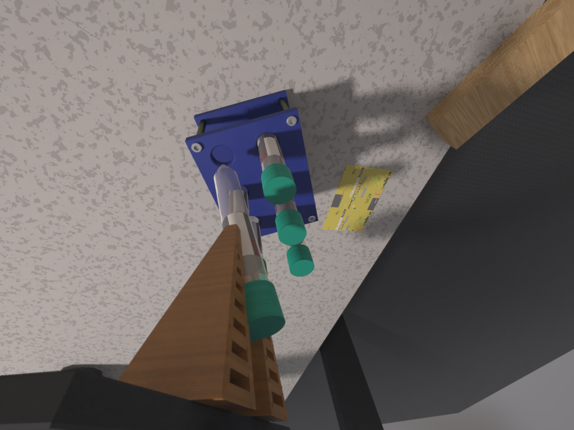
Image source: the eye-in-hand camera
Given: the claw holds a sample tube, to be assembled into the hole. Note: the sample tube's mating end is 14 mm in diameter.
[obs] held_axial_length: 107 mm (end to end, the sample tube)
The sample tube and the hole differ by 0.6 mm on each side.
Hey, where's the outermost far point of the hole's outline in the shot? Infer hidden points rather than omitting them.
[222, 166]

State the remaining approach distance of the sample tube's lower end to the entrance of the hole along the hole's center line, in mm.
17 mm

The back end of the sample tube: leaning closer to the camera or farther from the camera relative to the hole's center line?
farther

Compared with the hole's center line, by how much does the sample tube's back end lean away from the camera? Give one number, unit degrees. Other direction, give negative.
3

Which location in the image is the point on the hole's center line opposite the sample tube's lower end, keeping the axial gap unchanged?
[222, 167]

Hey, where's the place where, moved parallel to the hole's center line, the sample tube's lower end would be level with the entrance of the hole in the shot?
[224, 155]

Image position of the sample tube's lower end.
[223, 166]

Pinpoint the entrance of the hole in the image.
[223, 156]

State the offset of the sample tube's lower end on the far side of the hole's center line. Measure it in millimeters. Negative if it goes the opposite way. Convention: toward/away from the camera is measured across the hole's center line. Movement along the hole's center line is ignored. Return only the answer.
-1

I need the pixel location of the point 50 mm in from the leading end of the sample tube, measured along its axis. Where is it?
[235, 219]

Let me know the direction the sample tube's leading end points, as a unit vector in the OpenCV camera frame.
[-0.30, -0.65, 0.70]
